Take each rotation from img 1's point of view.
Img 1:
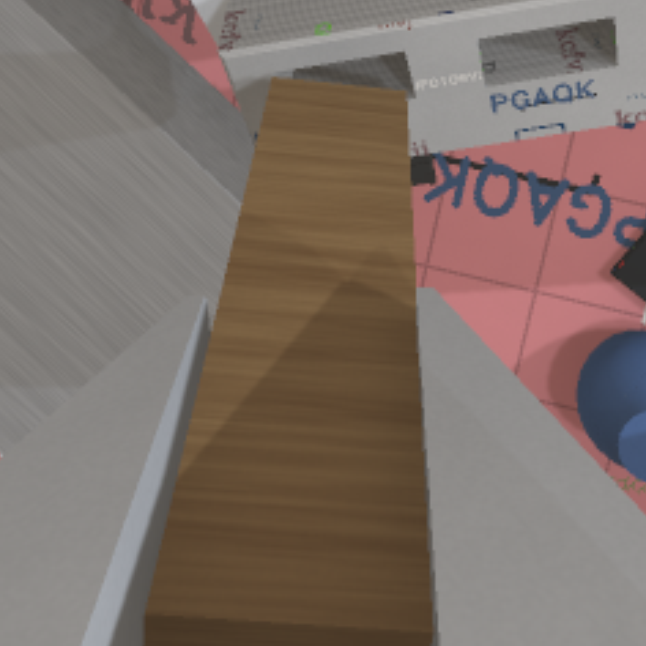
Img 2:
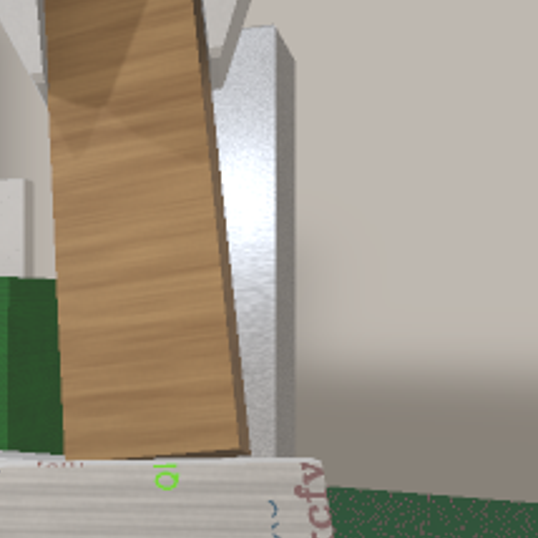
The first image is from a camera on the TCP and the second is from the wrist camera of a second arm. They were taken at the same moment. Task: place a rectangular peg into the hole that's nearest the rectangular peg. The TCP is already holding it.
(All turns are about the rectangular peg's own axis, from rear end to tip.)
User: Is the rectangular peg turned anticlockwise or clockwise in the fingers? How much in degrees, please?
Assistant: 9 deg clockwise

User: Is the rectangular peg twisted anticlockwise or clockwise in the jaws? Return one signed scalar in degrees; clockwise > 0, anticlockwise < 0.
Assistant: 9
